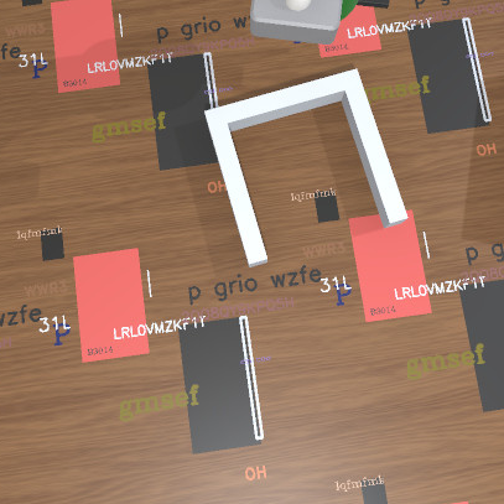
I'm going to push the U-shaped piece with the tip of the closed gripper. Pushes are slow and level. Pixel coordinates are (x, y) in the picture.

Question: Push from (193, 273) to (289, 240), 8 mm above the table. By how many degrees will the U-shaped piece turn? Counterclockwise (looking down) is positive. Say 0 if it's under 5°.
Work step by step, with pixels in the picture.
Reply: In the picture, it goes mostly right.
The center of mass is at (297, 149).
The push's line passes below the center of mass.
Pushing right, below the center of mass, turns it counterclockwise.
Answer: 18
